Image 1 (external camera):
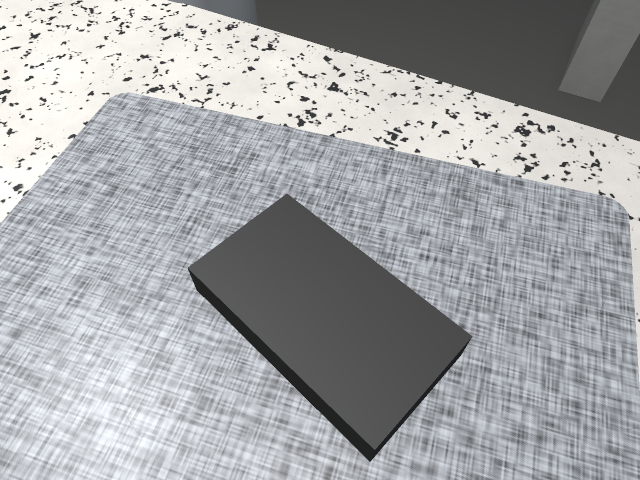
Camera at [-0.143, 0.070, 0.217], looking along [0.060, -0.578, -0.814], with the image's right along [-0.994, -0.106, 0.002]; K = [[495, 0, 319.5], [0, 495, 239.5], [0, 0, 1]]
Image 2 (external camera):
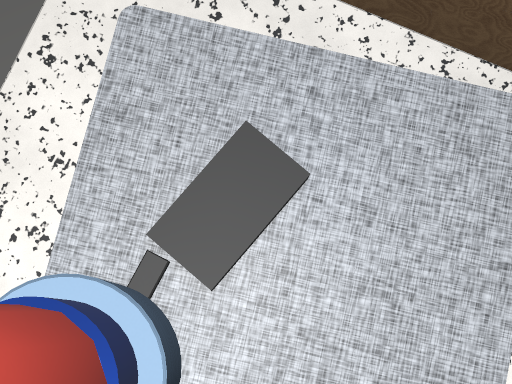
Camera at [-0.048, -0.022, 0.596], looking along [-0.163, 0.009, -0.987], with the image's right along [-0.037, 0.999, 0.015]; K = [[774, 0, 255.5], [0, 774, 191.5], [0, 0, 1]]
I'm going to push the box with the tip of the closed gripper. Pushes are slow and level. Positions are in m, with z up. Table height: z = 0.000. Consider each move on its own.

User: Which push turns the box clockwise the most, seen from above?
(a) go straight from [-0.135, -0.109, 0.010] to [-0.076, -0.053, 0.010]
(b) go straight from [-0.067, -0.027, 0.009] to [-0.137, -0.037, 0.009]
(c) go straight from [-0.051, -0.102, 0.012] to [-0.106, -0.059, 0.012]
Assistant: (b)
